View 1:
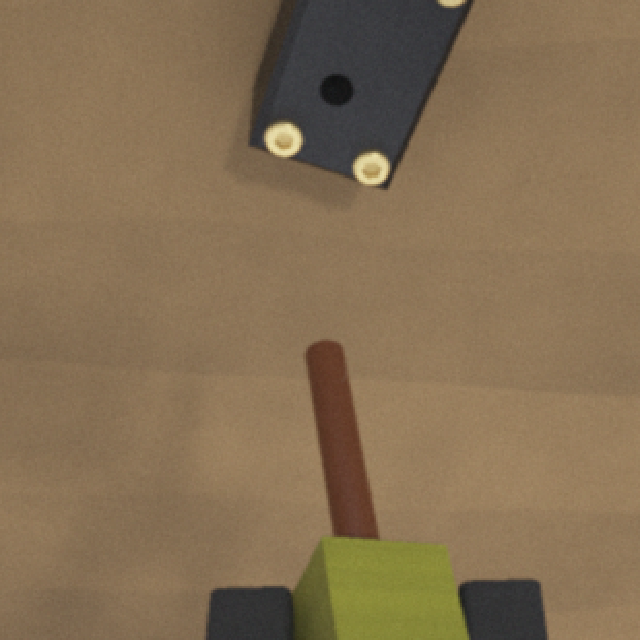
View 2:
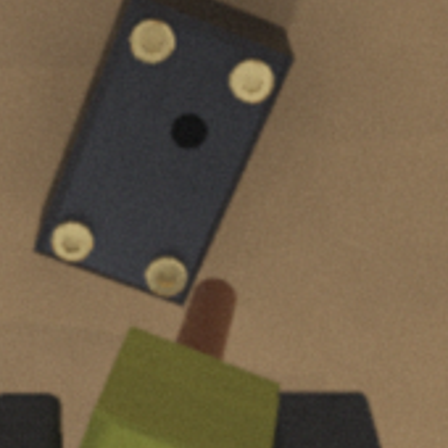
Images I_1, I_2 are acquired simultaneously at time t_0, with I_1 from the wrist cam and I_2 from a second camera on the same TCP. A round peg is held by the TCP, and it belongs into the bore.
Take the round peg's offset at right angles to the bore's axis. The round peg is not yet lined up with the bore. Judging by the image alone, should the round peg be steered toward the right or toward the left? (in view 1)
Toward the right

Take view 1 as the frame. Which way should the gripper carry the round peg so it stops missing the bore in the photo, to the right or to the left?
It should carry it to the right.

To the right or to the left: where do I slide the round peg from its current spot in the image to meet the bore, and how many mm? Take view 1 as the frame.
To the right, 1.7 mm

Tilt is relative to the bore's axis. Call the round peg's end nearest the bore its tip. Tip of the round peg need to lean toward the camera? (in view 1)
No

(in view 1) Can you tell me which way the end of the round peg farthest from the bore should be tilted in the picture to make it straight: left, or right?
Left

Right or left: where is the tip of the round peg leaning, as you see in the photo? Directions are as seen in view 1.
left
